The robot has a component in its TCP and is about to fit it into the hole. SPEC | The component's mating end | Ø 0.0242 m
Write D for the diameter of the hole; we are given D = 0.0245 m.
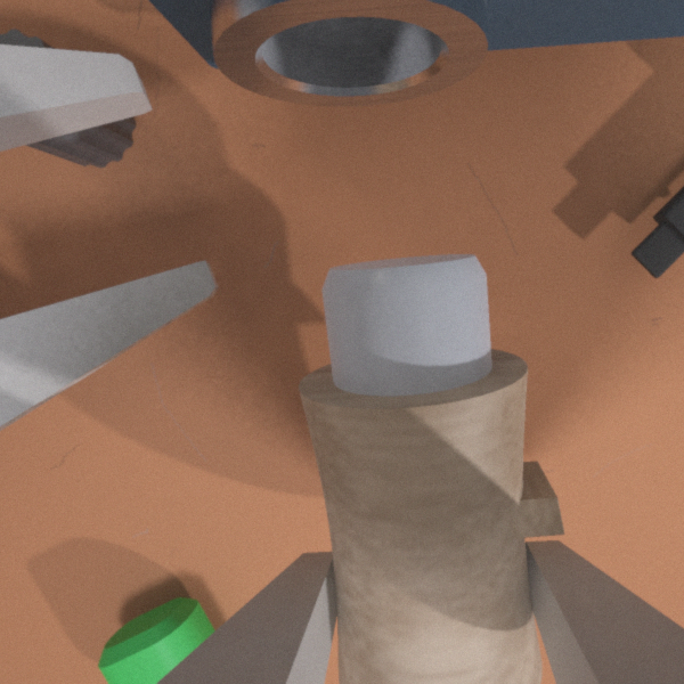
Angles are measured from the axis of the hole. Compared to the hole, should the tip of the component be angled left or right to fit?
Right.

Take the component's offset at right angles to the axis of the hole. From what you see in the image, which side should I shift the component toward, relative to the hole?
The left

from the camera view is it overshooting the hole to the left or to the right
to the right

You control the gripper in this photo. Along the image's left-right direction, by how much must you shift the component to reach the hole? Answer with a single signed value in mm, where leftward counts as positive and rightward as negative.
+5 mm

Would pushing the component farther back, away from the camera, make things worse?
Yes

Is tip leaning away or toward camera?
toward

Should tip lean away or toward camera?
away

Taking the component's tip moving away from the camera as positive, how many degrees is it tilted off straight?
-5.6°
